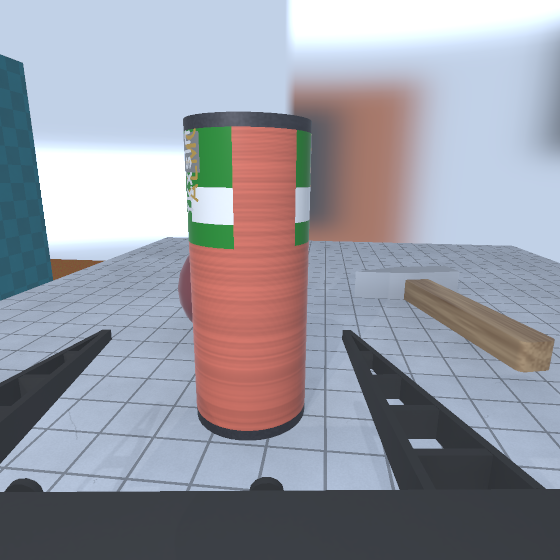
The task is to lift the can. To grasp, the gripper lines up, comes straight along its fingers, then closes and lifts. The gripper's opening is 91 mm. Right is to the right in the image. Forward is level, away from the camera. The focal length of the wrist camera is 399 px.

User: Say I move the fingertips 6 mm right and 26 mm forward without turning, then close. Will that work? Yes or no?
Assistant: Yes

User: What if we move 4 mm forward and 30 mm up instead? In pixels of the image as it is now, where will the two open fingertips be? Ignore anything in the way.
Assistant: [107, 256] and [344, 257]

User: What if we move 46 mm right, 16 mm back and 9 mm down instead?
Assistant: [223, 374] and [473, 374]
